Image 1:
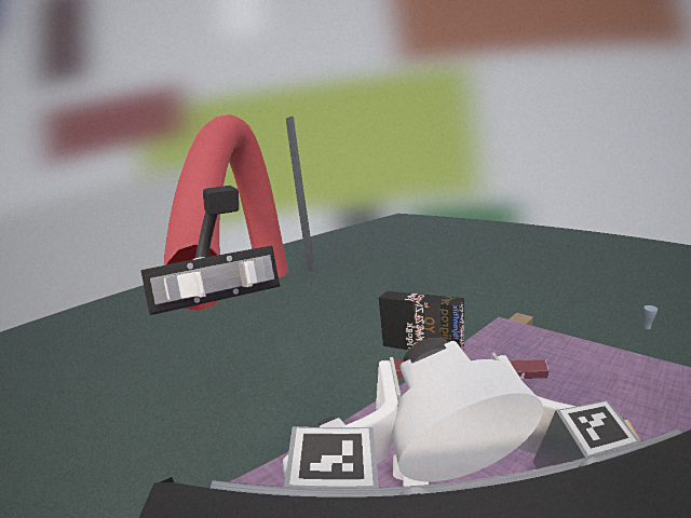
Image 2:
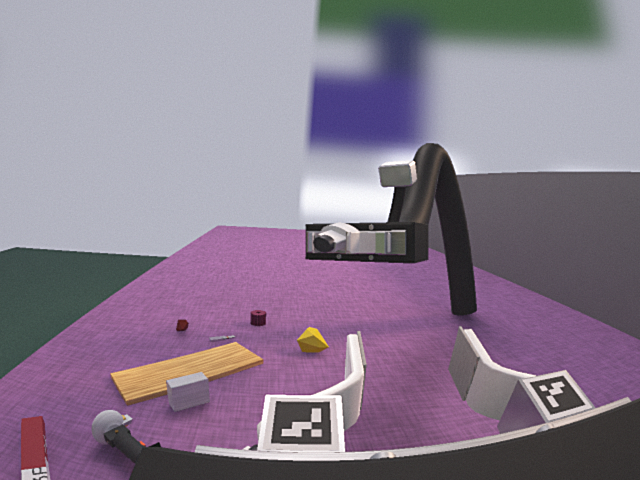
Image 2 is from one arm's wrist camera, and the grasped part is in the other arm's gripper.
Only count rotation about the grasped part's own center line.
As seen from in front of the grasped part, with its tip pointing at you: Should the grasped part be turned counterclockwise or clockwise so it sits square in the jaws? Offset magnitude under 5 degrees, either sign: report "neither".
counterclockwise
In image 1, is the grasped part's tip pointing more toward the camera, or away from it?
away
